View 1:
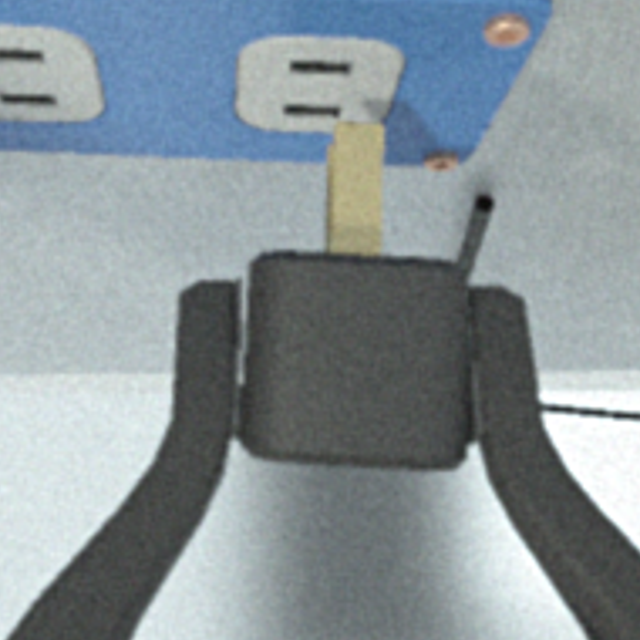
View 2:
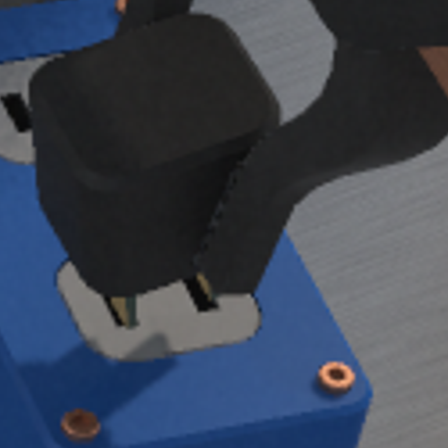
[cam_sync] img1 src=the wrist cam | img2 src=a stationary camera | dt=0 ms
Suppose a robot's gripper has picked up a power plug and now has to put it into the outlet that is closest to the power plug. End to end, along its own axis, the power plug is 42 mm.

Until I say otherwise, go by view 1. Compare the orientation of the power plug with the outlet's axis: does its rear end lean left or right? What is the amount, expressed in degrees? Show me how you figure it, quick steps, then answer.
Leading end at (354, 134)
30 mm back along its center line: (348, 359)
If it were straight, that would be at (359, 353)
The difference has a component of 10.3 px left
At about 7.96 px/mm, that's 10.3 / 7.96 = 1.3 mm
Its rear end leans asin(1.3 / 30) = 2° that way, so its leading end points right
Answer: Left, 2°
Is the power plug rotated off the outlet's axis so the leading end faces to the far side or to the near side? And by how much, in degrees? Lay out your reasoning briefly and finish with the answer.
If it were straight, the power plug would be seen about 65° from end-on
It's seen about 77° from end-on
Its rear end leans 77 - 65 = 12° to the far side, so its leading end points to the near side
Answer: Near side, 12°
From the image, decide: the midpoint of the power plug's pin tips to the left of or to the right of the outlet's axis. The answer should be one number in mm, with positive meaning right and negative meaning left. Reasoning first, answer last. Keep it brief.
Leading end at (354, 134), outlet at (316, 90)
Gap along the axis ≈ 5.5 mm
Pushed straight in, it lands at (353, 98)
Its miss has a component of 37.1 px right
Scale that way ≈ 7.24 px/mm
Offset = 37.1 / 7.24 = 5.1 mm
Answer: 5.1
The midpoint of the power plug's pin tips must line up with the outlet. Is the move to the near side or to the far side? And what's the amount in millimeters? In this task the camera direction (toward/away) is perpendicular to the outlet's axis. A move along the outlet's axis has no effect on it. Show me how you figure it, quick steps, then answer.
View 1: leading end at (354, 134), outlet at (316, 90)
View 2: leading end at (165, 300), outlet at (158, 297)
Let g be the gap along the axis, d the offset away from view 1's camera, and s the offset to the right in view 1
s ≈ 5.1 mm
In view 1 it looks 6.1 mm out along the axis: 0.88 g + 0.47 d - 0.01 s = 6.1
In view 2 it looks -0.1 mm out along the axis: 0.71 g - 0.43 d - 0.55 s = -0.1
Solving: g = 5.5 mm, d = 2.8 mm
Answer: Near side, 2.8 mm
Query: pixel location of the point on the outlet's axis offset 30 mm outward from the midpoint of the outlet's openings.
(317, 303)
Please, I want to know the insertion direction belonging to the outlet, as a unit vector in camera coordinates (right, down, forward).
[0.03, -0.89, 0.46]
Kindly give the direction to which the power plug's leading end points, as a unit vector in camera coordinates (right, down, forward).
[0.06, -0.96, 0.26]
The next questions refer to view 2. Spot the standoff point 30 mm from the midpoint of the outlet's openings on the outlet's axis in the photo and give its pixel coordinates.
(194, 146)
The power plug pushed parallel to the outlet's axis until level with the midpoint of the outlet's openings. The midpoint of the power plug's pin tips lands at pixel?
(158, 326)
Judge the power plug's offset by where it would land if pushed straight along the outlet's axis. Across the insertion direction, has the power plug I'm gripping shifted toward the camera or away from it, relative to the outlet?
It has shifted toward the camera.
